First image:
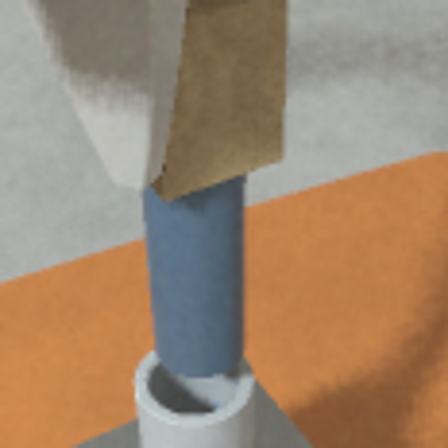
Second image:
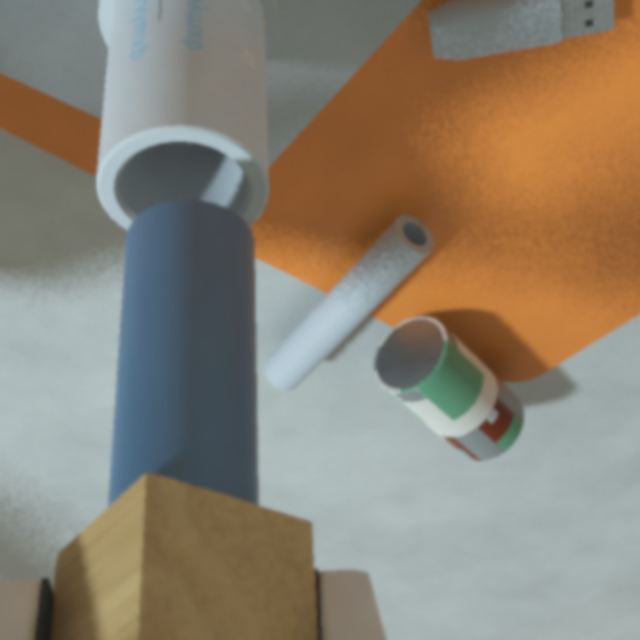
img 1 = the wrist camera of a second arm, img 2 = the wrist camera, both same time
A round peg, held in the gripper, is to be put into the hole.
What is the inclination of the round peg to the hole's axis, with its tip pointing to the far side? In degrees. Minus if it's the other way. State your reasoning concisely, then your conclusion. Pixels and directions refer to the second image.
Tip at (191, 235)
50 mm back along its center line: (182, 574)
If it were straight, that would be at (182, 574)
The difference has a component of 0.0 px to the far side
At about 4.07 px/mm, that's 0.0 / 4.07 = 0.0 mm
Its tail end leans asin(0.0 / 50) = 0° that way
So: 0

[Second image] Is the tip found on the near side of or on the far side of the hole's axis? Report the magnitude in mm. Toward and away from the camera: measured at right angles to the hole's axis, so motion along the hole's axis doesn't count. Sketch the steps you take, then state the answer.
The second image: tip at (191, 235), hole at (183, 191)
The first image: tip at (200, 350), hole at (194, 378)
Let g be the gap along the axis, d the offset away from the second image's camera, and s the offset to the right in the second image
s ≈ 1.2 mm
In the second image it looks 5.7 mm out along the axis: 0.72 g + 0.7 d = 5.7
In the first image it looks 5.1 mm out along the axis: 0.68 g - 0.41 d + 0.61 s = 5.1
Solving: g = 7.0 mm, d = 0.9 mm
So: 0.9 mm to the far side
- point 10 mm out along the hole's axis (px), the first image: (192, 341)
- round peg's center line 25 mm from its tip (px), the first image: (195, 248)
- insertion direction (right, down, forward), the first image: [-0.03, 0.74, 0.67]
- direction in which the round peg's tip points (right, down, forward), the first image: [-0.03, 0.74, 0.67]
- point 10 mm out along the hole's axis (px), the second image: (181, 246)
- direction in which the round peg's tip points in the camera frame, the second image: [-0.06, -0.81, 0.59]
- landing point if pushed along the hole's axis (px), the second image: (192, 197)
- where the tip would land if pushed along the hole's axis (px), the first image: (201, 376)
